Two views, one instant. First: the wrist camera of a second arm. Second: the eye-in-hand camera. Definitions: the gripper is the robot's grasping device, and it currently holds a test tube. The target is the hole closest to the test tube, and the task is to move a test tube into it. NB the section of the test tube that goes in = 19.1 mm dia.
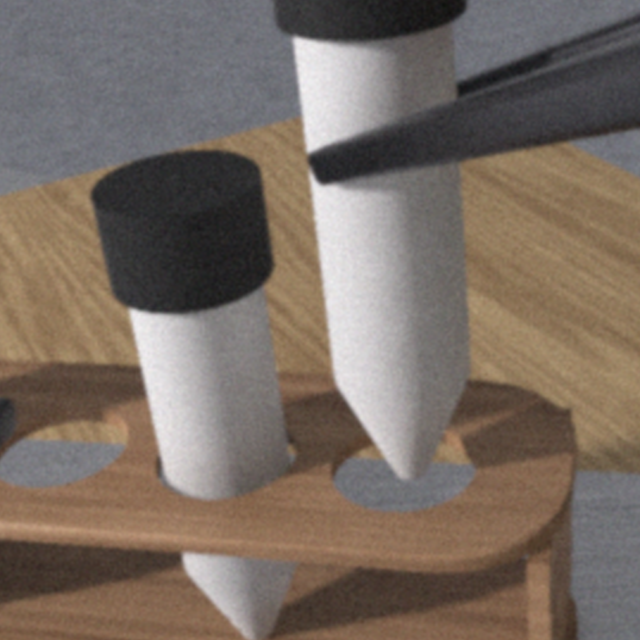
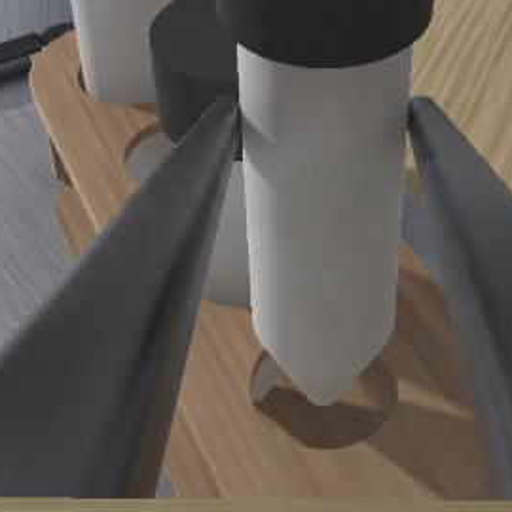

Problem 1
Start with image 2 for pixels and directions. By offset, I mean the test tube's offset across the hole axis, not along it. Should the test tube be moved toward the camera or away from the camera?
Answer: away from the camera

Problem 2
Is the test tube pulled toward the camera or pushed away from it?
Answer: pulled
